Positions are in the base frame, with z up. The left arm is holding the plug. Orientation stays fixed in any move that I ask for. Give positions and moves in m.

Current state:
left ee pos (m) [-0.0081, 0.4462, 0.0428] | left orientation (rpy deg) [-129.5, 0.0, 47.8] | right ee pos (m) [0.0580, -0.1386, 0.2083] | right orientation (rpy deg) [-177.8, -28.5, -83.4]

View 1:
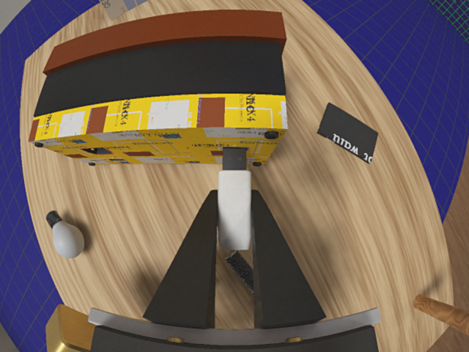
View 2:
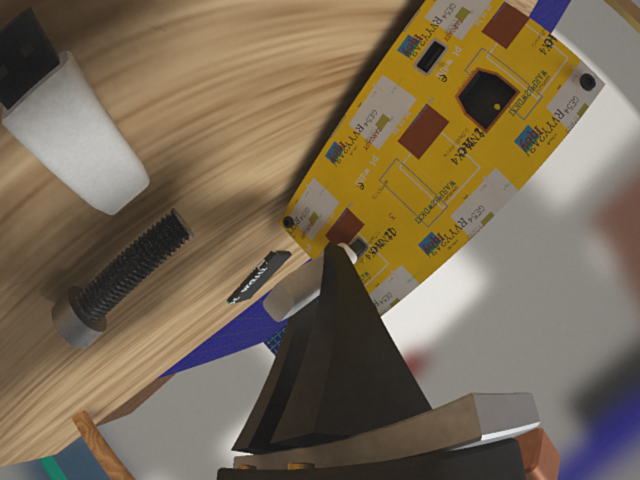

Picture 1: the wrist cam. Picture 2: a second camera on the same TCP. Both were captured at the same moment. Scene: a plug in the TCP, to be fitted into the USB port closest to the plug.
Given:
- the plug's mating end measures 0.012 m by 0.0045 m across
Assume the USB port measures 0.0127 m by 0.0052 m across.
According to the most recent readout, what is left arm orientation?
[-129.5, 0.0, 47.8]
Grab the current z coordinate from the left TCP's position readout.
0.0428 m
